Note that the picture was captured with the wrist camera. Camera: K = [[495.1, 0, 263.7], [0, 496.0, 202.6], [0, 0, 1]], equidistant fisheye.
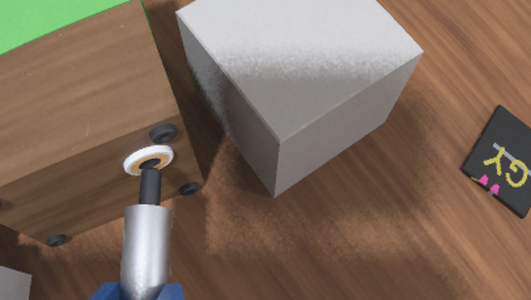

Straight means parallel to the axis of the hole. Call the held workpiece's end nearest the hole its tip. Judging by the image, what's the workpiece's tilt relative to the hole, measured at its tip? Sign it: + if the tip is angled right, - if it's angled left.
22°

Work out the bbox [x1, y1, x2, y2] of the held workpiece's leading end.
[144, 167, 159, 172]

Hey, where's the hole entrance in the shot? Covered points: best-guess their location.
(149, 163)

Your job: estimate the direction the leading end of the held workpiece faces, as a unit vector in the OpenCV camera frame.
[0.00, -0.96, 0.28]

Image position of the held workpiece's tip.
(151, 169)

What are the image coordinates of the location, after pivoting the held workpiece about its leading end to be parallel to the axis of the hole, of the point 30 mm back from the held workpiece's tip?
(190, 279)

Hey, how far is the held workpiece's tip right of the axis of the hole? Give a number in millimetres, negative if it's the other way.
0.0

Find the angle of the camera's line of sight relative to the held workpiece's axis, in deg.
70 degrees

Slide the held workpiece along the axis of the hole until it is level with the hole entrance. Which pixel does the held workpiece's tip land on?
(148, 161)

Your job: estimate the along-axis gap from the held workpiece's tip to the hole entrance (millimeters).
2.4 mm

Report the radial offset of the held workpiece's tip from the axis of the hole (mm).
1.6 mm
